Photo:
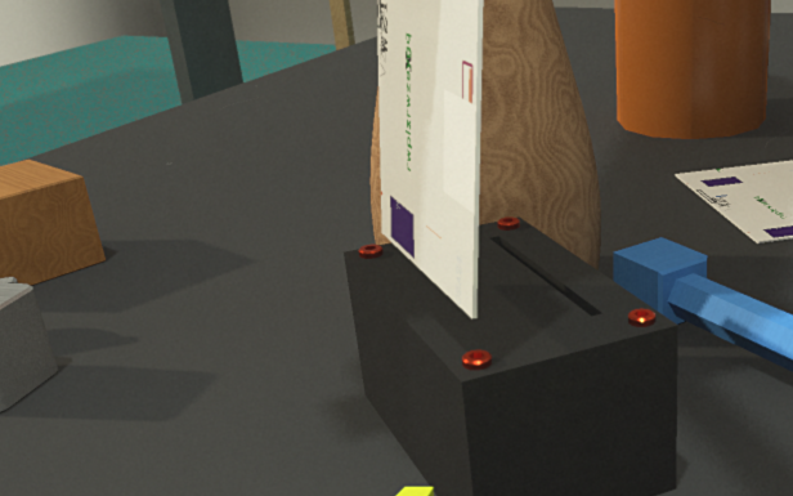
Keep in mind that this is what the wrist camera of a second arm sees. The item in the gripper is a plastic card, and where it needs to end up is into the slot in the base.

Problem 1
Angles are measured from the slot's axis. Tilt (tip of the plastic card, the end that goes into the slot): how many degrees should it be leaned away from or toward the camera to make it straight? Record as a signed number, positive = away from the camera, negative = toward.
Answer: 2°
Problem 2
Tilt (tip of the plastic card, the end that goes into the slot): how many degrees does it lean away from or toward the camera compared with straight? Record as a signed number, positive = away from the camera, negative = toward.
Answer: -2°
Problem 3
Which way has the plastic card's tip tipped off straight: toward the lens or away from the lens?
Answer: Toward the lens, by 2°.
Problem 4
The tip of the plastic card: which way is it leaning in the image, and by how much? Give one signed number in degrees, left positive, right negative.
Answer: 6°
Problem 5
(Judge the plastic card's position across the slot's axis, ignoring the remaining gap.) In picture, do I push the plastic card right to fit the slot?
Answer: Yes
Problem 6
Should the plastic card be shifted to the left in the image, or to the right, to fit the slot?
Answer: It should be shifted to the right.
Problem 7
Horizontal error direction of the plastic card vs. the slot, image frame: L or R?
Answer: L
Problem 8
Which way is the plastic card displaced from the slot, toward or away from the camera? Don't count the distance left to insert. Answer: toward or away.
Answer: toward
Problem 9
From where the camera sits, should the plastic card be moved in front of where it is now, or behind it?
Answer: behind
